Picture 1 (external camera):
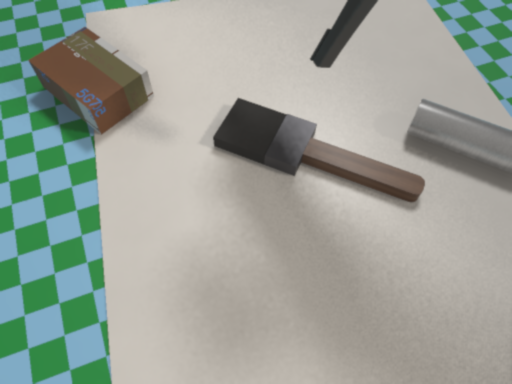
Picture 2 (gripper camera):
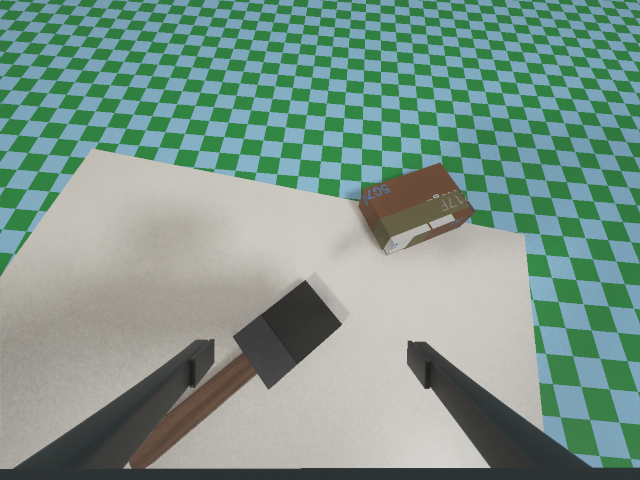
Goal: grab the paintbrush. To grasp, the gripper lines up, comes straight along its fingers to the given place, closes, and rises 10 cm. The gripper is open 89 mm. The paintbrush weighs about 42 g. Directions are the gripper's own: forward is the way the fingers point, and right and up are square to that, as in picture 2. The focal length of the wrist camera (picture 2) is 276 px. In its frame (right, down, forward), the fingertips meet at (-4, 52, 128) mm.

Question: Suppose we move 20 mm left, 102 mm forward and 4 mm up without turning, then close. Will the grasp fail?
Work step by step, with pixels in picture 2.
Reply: Open fingertips: (235, 293) and (342, 295)
Their height above the table: 8 mm
Way in: clear.
The fingers overlap it by 7 mm from their tips.
They meet a corner or a slope.
That's too steep for friction to hold.
Answer: Yes.

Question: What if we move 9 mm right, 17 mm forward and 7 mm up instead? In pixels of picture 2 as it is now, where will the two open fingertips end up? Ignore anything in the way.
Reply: (244, 324) and (413, 326)

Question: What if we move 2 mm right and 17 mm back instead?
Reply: (204, 368) and (425, 369)

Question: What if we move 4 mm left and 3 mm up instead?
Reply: (205, 344) and (397, 345)

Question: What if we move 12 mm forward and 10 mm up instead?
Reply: (223, 320) and (399, 322)
